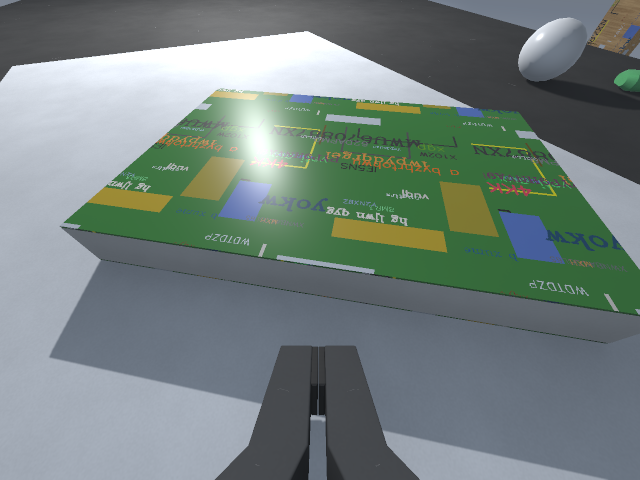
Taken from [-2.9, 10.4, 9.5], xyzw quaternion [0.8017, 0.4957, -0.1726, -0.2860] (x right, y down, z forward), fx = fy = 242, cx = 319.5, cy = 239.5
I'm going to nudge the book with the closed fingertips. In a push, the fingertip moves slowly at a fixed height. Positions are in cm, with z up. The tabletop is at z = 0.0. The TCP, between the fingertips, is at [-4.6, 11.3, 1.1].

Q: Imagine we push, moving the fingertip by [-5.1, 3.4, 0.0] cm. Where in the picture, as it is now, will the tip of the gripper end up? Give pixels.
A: [335, 221]

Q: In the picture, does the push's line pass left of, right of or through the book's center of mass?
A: Through it

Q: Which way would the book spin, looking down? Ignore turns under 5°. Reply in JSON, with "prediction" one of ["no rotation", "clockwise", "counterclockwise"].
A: {"prediction": "no rotation"}
